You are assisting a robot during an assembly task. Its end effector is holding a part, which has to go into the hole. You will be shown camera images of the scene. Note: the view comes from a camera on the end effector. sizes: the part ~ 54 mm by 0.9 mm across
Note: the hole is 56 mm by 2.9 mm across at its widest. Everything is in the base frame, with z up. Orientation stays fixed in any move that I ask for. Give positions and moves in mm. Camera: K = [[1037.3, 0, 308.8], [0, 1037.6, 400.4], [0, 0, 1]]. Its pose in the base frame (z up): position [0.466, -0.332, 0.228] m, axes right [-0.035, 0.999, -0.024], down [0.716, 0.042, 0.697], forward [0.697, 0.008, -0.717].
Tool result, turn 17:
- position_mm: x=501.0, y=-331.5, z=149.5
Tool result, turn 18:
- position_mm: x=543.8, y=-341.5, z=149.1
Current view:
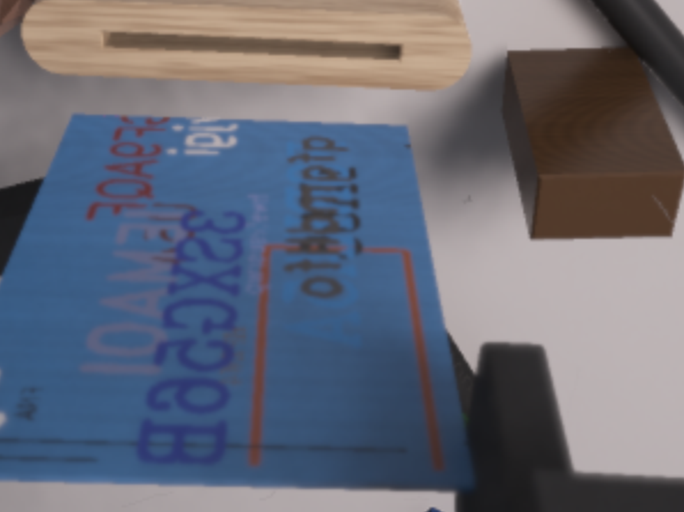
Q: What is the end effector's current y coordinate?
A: -341.5
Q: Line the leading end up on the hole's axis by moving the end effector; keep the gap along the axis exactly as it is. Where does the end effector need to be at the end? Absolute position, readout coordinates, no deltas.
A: x=543.8, y=-341.9, z=149.1
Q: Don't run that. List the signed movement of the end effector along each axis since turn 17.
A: x=42.8, y=-10.0, z=-0.4
